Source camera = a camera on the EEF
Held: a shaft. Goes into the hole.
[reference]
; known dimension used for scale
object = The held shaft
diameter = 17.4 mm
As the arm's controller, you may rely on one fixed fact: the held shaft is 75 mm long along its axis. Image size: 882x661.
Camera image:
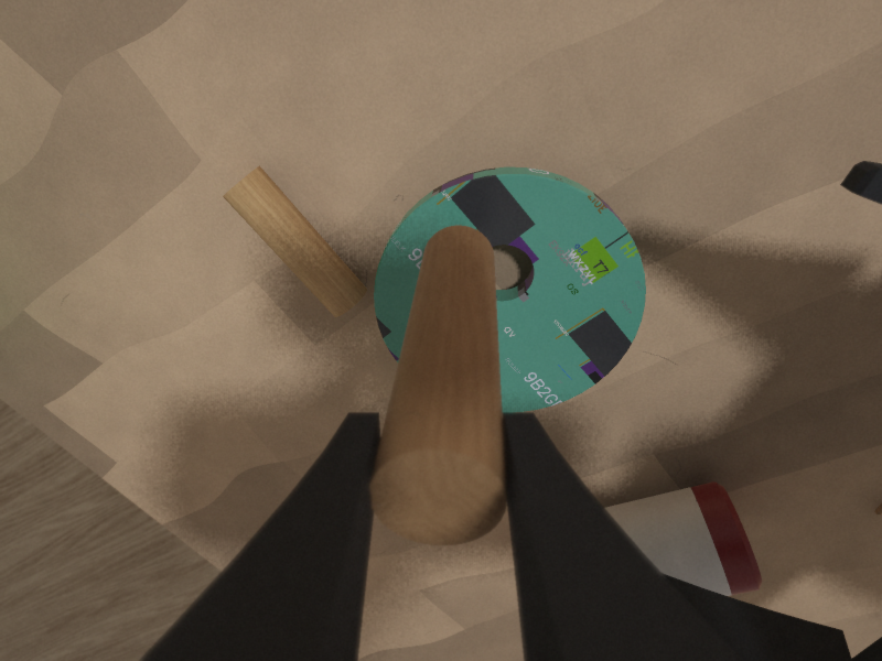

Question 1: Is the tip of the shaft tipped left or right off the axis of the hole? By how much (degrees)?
1° left

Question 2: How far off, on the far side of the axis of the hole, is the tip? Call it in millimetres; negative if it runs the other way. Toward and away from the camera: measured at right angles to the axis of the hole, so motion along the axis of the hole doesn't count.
-12.8

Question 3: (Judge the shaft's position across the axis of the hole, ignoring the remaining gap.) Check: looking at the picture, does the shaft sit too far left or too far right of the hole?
Too far left

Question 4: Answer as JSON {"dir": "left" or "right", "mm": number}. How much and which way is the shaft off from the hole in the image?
{"dir": "left", "mm": 11.7}

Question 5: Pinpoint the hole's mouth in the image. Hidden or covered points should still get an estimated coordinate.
(502, 273)

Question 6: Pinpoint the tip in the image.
(458, 259)

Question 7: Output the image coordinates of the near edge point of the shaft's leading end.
(458, 225)

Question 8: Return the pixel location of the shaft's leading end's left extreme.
(423, 258)

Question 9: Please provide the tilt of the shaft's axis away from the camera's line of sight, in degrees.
24

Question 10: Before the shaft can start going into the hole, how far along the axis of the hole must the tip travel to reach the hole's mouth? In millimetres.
19.5 mm

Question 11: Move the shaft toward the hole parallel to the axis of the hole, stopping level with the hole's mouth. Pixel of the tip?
(462, 230)
